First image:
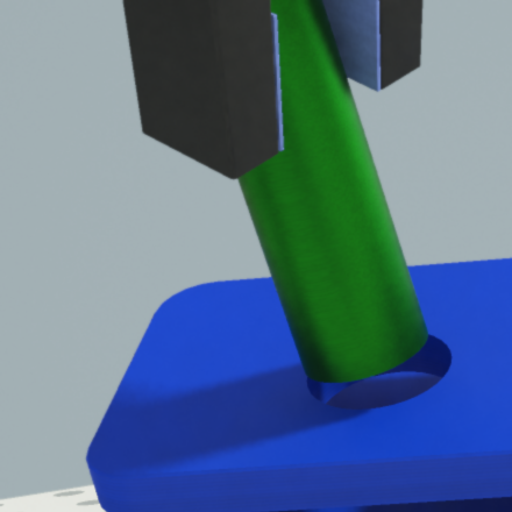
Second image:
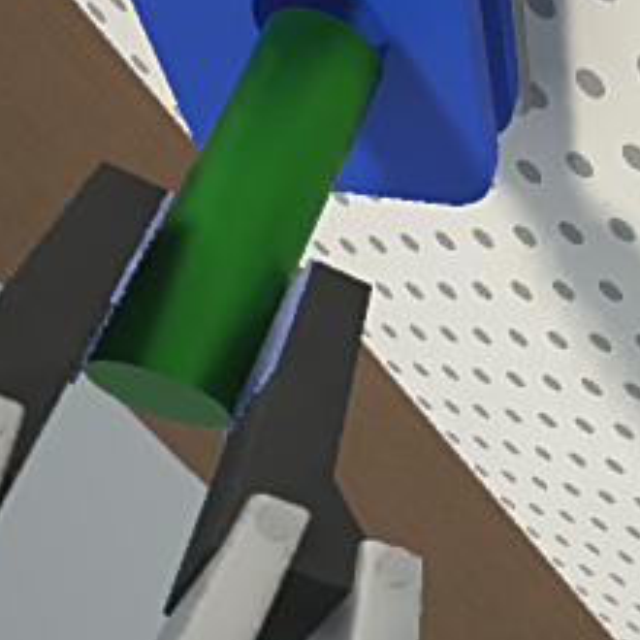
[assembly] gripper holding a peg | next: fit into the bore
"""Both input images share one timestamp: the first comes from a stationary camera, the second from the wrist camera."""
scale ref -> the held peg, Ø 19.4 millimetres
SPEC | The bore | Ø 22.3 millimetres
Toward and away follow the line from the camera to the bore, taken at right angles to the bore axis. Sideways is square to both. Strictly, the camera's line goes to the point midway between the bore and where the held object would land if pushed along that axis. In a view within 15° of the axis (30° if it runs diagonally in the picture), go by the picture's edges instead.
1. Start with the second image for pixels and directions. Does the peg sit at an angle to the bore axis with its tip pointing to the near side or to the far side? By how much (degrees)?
Near side, 8°

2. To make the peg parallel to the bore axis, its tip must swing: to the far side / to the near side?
Far side

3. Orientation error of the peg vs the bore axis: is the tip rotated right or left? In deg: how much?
0°
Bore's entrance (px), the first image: (379, 368)
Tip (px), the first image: (366, 350)
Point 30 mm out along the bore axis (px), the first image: (341, 193)
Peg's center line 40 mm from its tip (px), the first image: (284, 105)
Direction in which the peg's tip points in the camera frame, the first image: [0.26, 0.88, 0.40]
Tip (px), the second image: (325, 51)
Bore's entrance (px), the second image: (320, 27)
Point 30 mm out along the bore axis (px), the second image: (255, 161)
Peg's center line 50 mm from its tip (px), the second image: (194, 320)
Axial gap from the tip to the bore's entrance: 5 mm
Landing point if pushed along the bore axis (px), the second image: (333, 32)
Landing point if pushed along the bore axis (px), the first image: (371, 376)
